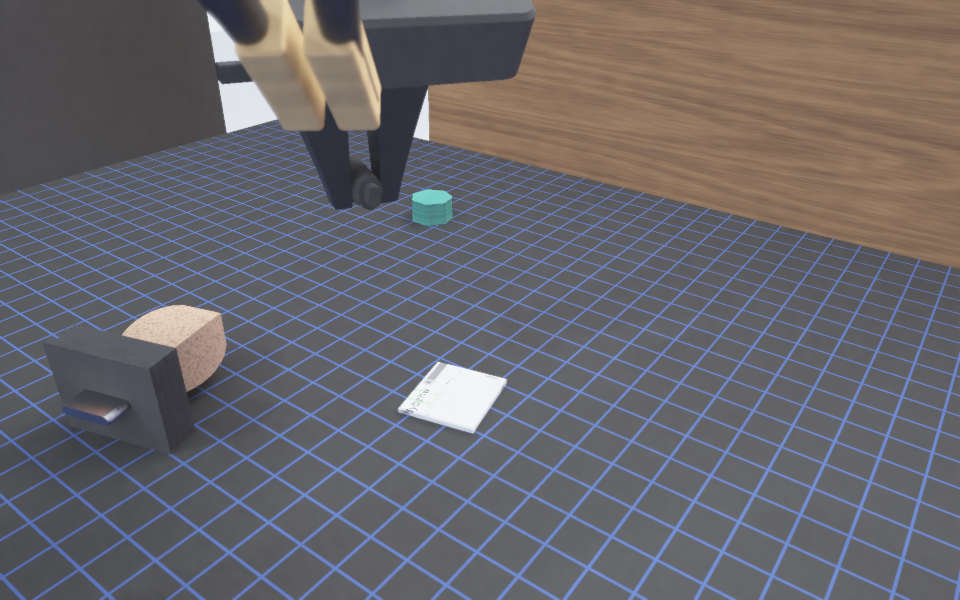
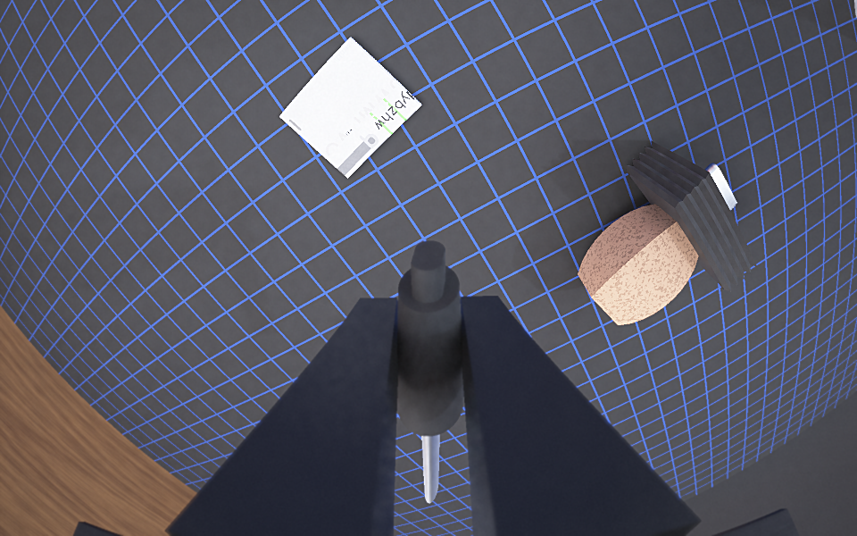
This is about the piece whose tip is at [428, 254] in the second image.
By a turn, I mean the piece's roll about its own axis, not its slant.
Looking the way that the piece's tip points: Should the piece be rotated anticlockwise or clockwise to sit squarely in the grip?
Clockwise
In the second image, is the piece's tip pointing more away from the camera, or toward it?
Toward
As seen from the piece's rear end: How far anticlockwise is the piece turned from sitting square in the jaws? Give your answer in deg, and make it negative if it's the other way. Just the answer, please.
8
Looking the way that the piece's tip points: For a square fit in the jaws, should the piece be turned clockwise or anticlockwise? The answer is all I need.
Clockwise
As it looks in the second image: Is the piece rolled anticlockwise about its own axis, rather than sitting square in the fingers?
No
